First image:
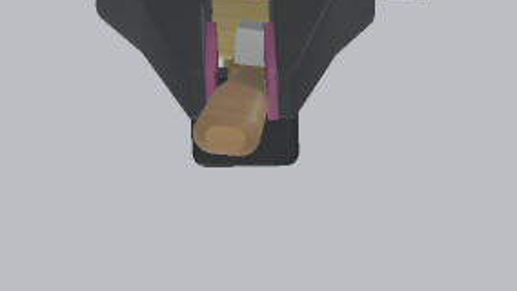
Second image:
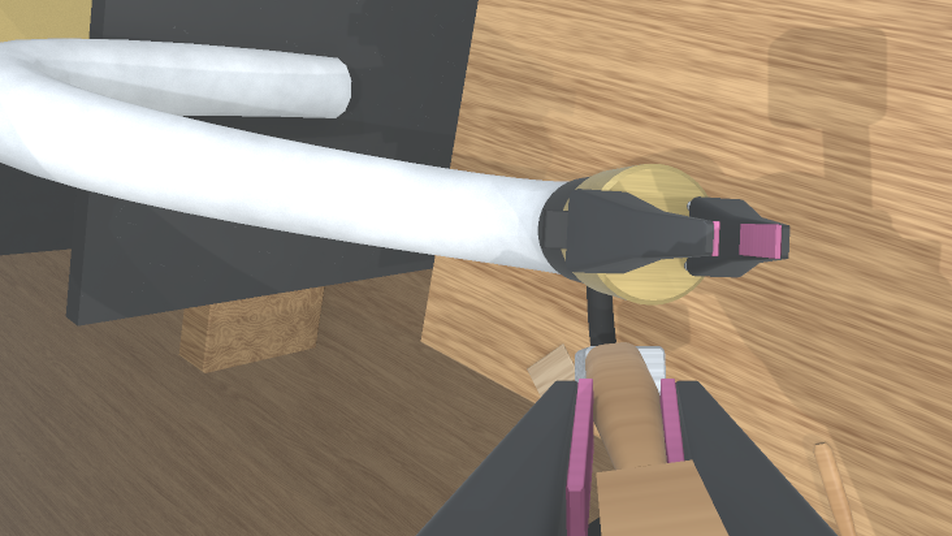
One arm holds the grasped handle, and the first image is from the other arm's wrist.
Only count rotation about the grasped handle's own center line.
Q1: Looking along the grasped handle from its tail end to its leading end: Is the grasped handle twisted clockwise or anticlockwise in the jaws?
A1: Anticlockwise
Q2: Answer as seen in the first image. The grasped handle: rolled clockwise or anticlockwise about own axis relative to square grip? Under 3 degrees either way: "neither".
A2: Clockwise
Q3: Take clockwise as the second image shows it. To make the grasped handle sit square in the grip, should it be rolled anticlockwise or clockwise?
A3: Clockwise
